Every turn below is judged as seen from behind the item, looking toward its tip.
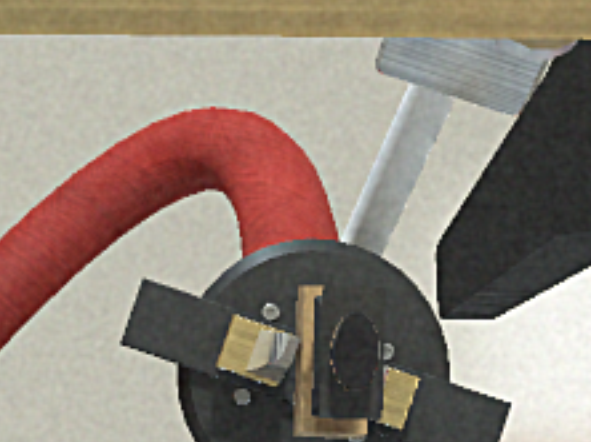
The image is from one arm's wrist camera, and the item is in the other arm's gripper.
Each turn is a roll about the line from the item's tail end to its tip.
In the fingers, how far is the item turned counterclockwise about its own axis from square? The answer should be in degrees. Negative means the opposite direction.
-17
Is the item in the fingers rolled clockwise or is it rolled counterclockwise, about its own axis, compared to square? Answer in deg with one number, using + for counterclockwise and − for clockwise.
-17
